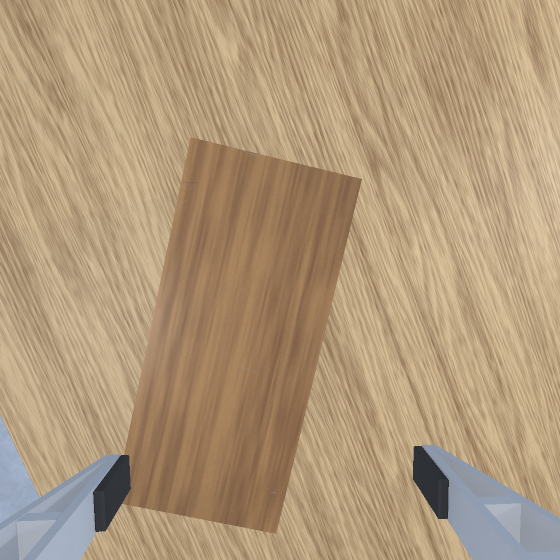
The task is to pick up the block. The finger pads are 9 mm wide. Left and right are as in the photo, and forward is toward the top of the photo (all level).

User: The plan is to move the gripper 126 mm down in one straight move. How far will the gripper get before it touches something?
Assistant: About 43 mm

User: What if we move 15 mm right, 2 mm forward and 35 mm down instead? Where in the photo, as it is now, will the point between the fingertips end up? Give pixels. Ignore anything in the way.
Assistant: (315, 401)

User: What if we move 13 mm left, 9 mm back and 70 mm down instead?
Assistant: (244, 393)

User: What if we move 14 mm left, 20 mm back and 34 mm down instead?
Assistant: (234, 462)
